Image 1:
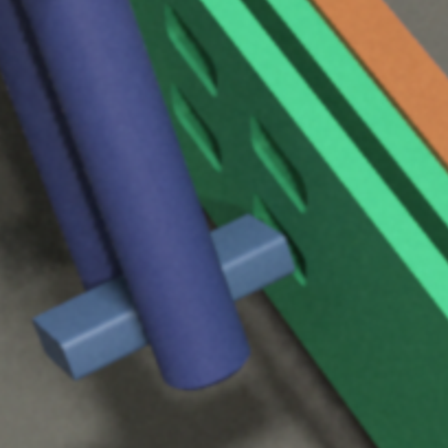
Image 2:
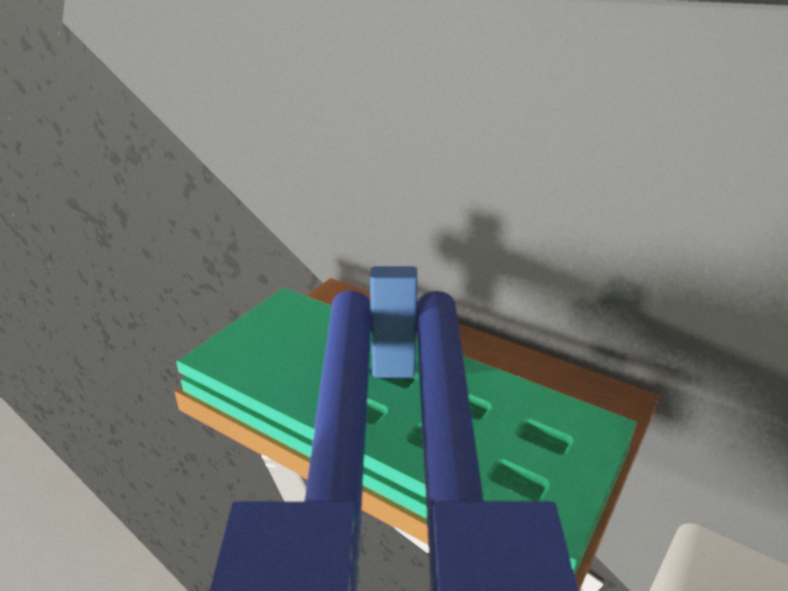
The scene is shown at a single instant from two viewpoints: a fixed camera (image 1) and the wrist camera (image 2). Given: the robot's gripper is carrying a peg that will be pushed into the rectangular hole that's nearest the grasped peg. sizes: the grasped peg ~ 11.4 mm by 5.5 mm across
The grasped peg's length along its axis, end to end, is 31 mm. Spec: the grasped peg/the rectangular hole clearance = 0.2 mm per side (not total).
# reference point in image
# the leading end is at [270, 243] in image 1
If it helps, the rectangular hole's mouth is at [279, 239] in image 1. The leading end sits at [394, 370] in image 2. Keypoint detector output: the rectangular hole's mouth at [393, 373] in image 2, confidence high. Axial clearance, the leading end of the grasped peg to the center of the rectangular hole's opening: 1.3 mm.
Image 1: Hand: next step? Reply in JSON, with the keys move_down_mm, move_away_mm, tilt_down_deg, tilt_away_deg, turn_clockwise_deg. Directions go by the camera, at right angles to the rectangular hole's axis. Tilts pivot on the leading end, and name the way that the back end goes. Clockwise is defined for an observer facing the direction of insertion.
{"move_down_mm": 0.1, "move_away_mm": 0.0, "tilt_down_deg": 0, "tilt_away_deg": 0, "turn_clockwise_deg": 33}
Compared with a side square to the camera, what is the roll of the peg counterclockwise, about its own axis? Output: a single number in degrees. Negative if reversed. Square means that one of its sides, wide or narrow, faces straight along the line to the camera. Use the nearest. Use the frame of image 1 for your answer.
-25
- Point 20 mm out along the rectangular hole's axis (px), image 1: [141, 307]
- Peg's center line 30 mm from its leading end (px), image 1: [59, 346]
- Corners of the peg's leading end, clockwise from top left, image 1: [245, 212], [284, 235], [296, 274], [258, 249]
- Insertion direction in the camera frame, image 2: [0.00, 0.83, 0.55]
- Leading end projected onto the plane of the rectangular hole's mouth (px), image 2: [394, 373]
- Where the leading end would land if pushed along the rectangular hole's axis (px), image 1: [279, 238]
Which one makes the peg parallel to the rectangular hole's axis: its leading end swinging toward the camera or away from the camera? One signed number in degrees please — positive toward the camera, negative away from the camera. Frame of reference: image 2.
0
